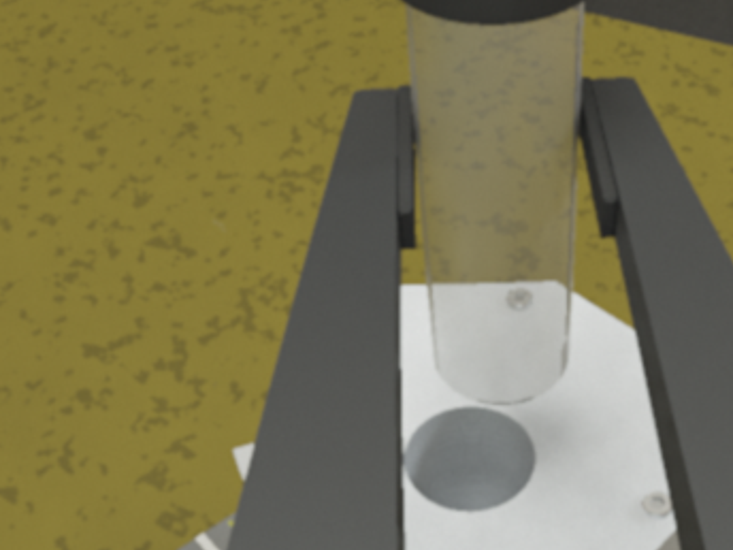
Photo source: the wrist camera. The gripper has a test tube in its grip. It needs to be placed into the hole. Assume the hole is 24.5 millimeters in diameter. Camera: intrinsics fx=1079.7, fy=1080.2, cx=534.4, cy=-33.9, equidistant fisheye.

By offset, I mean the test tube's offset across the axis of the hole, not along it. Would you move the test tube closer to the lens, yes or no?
Yes

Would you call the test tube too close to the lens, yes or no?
No

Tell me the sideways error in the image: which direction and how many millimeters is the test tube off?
Right, 6.4 mm

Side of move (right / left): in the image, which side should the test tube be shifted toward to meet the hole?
Left
